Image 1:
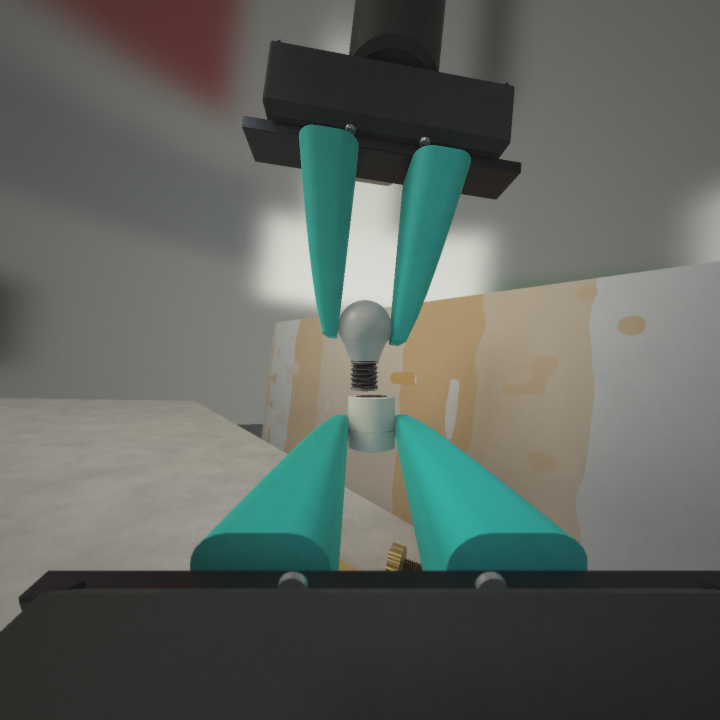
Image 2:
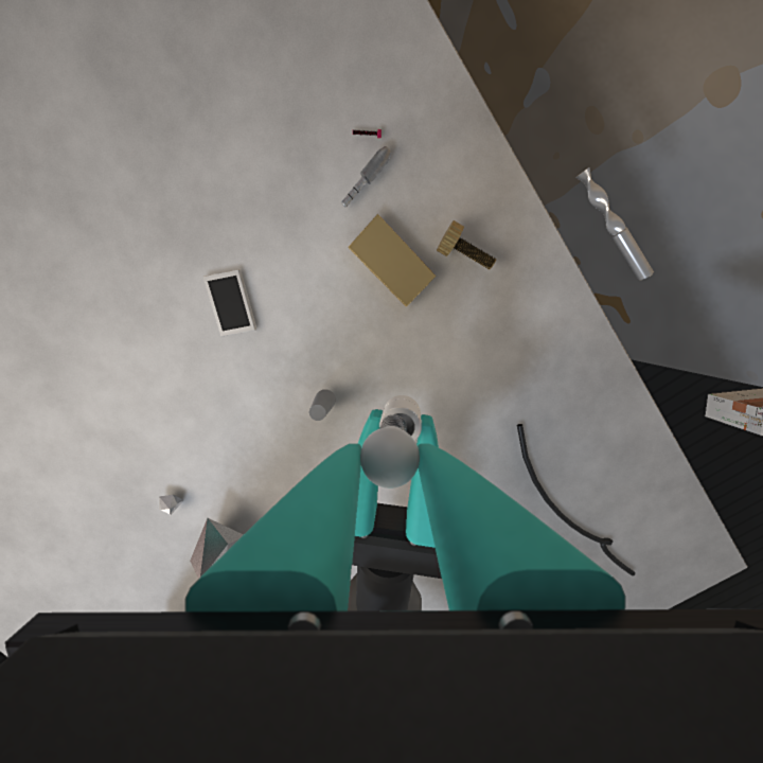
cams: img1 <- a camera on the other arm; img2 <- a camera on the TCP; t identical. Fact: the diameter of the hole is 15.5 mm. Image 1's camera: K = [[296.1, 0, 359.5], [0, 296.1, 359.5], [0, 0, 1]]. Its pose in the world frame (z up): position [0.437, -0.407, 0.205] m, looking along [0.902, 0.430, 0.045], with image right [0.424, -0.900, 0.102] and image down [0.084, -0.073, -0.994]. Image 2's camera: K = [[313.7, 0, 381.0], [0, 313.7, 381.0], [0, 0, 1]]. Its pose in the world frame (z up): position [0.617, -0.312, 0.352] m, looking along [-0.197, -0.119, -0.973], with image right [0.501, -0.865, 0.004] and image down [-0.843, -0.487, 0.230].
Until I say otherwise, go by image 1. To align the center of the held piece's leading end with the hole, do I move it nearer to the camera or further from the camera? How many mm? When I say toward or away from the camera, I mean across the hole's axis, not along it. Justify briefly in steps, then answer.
Image 1: leading end at (364, 389), hole at (371, 396)
Image 2: leading end at (393, 426), hole at (400, 427)
Let g be the gap along the axis, d the offset away from image 1's camera, and s the offset to the right in image 1
s ≈ -3.5 mm
In image 1 it looks 3.3 mm out along the axis: 1.0 g + 0.08 d = 3.3
In image 2 it looks 0.0 mm out along the axis: 0.36 g - 0.93 d + 0.02 s = 0.0
Solving: g = 3.2 mm, d = 1.2 mm
Final answer: Nearer, 1.2 mm

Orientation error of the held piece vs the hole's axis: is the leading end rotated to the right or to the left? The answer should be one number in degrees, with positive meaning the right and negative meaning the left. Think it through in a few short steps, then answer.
Leading end at (364, 389)
30 mm back along its center line: (364, 326)
If it were straight, that would be at (364, 327)
The difference has a component of 0.9 px to the right
At about 2.07 px/mm, that's 0.9 / 2.07 = 0.4 mm
Its tail end leans asin(0.4 / 30) = 1° that way, so its leading end points to the left
Final answer: -1

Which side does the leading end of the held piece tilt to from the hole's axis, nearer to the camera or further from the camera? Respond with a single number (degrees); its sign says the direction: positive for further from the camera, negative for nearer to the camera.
5
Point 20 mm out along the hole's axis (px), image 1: (371, 354)
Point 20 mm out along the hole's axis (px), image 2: (398, 442)
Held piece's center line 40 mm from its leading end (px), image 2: (388, 470)
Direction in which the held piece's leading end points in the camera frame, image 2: [0.09, -0.31, 0.95]
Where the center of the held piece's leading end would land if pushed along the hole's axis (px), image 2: (394, 423)
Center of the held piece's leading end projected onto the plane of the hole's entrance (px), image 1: (364, 396)

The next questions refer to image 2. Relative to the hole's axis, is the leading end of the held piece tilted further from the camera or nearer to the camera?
Nearer

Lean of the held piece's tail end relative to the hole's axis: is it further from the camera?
Yes
